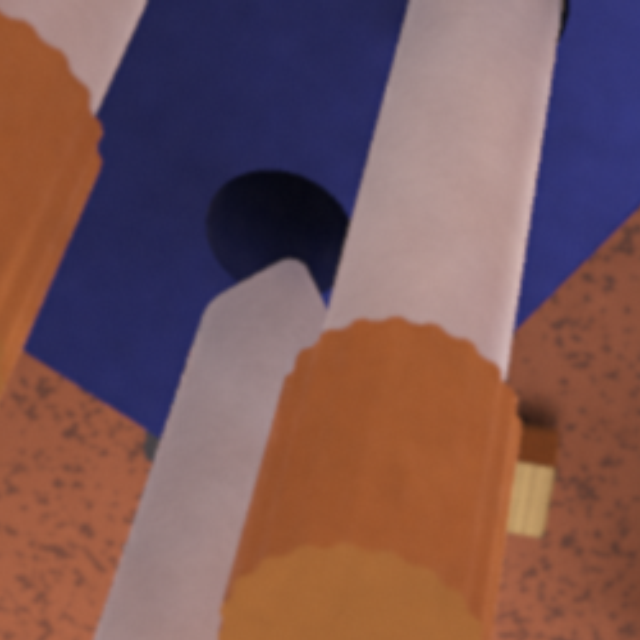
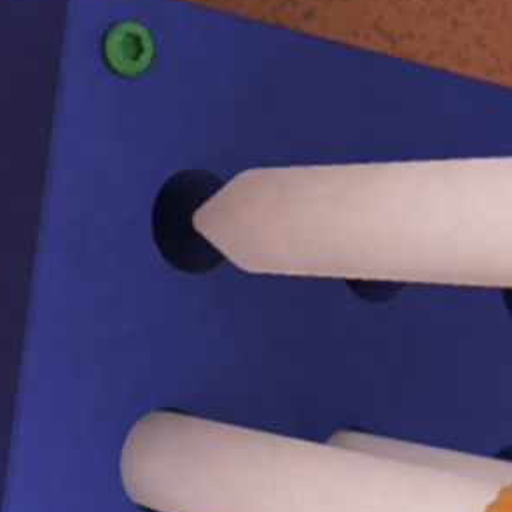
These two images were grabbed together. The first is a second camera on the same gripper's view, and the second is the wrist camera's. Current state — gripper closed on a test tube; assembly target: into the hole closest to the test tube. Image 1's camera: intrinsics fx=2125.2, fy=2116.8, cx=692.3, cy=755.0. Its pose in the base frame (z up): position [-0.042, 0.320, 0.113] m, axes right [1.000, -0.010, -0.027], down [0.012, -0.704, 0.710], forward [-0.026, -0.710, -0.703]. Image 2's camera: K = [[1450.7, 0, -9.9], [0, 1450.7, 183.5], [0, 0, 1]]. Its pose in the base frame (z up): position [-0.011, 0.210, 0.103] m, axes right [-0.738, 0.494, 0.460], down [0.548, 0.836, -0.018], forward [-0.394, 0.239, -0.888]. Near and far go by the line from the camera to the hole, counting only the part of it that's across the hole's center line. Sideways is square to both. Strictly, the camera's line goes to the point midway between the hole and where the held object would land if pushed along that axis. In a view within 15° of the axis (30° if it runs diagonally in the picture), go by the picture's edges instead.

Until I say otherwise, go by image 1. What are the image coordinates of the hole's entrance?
(280, 236)
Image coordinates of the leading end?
(291, 274)
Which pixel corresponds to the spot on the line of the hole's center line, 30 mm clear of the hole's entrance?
(184, 551)
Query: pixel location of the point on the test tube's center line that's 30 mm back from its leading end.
(195, 601)
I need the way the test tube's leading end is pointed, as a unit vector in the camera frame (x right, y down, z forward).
[0.03, -0.71, 0.70]
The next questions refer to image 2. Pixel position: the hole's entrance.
(195, 220)
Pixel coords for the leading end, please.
(203, 220)
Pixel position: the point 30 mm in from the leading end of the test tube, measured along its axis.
(474, 222)
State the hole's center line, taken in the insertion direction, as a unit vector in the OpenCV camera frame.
[-0.46, 0.02, 0.89]
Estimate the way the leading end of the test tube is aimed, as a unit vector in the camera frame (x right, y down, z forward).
[-0.46, 0.02, 0.89]
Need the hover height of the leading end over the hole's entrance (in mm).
3 mm
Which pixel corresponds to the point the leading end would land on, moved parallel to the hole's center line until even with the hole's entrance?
(182, 220)
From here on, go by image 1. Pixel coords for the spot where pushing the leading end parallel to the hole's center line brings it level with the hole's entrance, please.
(299, 247)
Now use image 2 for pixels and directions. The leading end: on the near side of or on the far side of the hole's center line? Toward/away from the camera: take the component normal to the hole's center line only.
near side
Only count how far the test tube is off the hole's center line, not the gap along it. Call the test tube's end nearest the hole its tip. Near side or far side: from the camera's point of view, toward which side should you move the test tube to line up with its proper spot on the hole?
Far side
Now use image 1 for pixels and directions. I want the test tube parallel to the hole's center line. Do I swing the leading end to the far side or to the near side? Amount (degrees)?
0°
